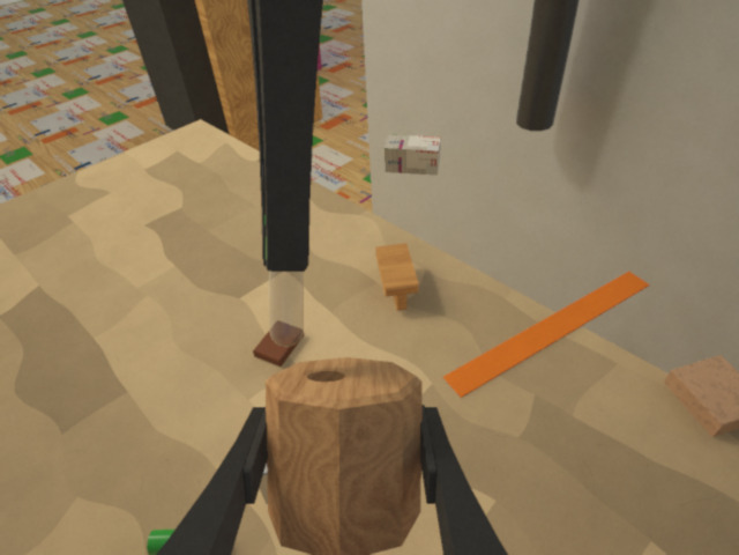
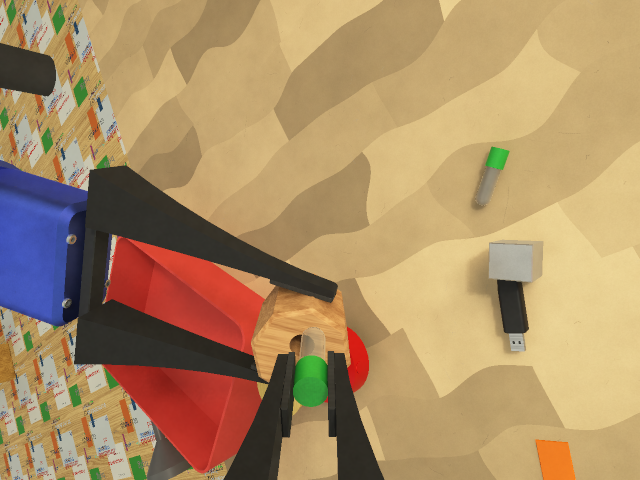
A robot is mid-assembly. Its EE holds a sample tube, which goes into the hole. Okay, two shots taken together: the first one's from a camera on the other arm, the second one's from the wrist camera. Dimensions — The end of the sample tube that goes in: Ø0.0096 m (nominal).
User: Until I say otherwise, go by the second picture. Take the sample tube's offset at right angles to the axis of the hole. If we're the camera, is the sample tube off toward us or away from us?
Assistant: toward us
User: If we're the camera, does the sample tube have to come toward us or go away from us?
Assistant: away from us
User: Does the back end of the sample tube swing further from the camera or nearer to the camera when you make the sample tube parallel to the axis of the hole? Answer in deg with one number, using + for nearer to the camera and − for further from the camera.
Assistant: +1
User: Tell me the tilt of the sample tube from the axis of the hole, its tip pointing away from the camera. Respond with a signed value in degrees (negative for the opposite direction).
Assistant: -1
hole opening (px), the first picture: [326, 376]
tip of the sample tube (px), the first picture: [286, 345]
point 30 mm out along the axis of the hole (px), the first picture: [325, 271]
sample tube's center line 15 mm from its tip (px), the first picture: [286, 294]
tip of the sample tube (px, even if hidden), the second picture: [313, 333]
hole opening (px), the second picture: [302, 345]
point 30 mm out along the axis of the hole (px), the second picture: [298, 389]
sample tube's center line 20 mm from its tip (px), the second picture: [312, 361]
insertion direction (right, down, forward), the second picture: [0.00, -0.30, 0.95]
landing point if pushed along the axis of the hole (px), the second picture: [313, 323]
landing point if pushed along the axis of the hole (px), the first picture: [287, 373]
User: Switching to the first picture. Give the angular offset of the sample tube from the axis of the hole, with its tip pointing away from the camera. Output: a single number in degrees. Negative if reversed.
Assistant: 0
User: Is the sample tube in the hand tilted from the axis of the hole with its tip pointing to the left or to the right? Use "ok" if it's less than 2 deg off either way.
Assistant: ok
